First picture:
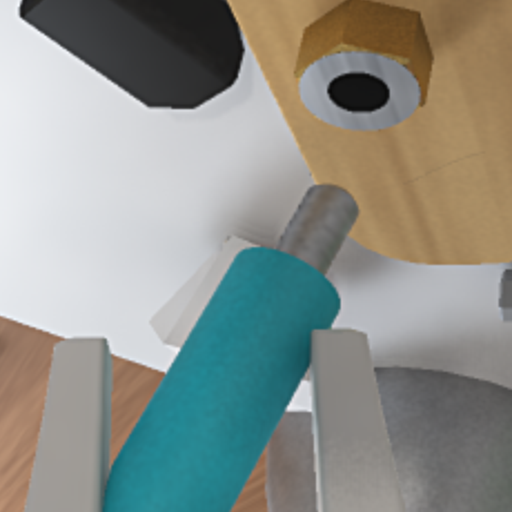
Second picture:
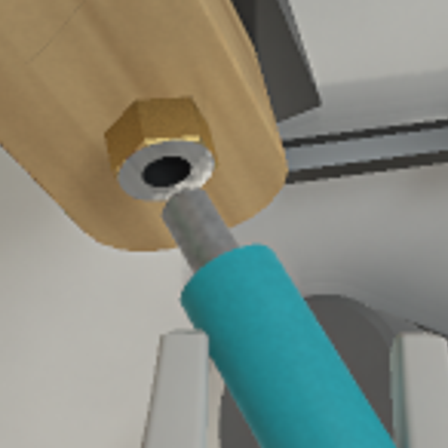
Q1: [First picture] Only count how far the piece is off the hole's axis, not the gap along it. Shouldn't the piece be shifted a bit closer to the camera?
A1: Yes
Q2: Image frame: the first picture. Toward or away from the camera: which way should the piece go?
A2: Toward the camera
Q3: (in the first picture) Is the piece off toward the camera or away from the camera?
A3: away from the camera
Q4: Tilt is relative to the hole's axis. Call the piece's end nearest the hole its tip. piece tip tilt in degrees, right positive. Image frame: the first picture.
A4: 15
